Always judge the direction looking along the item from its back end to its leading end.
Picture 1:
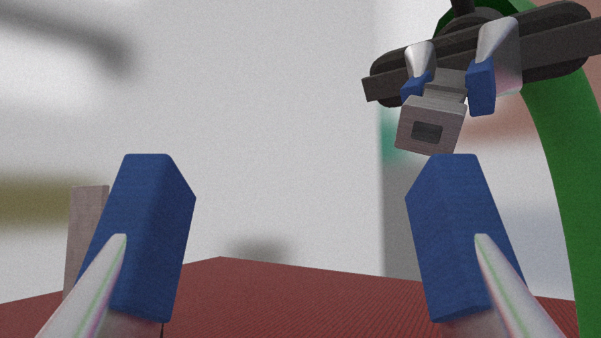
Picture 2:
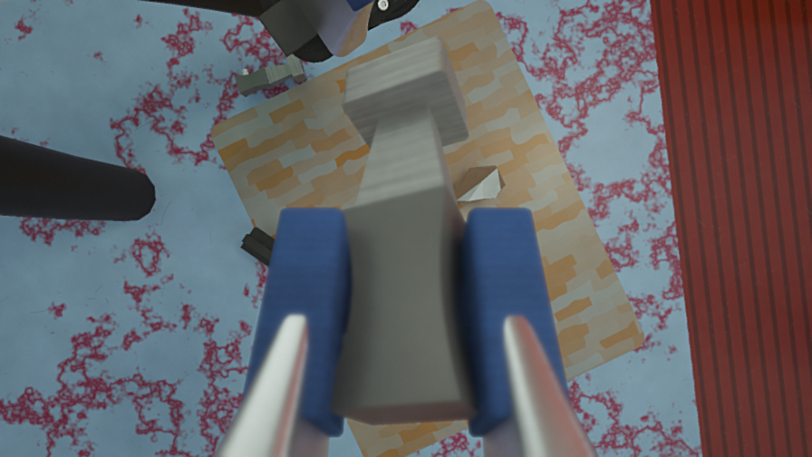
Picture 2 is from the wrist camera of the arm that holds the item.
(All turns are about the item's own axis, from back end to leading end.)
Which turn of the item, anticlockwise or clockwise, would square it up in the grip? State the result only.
Clockwise
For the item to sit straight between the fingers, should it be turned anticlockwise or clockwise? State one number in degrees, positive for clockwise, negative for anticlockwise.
+22
